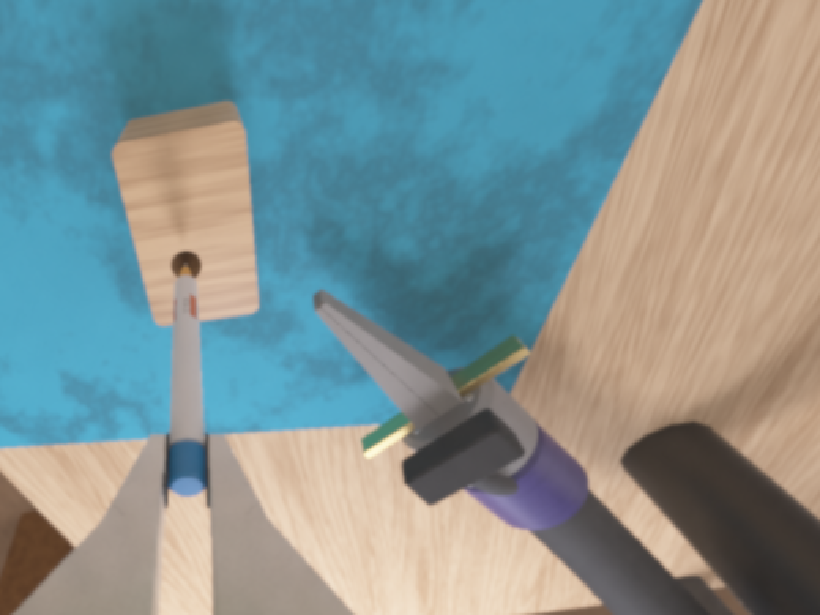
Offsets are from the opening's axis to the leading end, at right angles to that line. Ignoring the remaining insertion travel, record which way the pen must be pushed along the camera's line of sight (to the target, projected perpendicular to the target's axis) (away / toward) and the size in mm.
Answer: Away, 5.2 mm

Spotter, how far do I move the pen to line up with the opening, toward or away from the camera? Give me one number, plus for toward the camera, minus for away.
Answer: -5.2 mm

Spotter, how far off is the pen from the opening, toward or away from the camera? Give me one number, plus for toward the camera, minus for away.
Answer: +5.2 mm
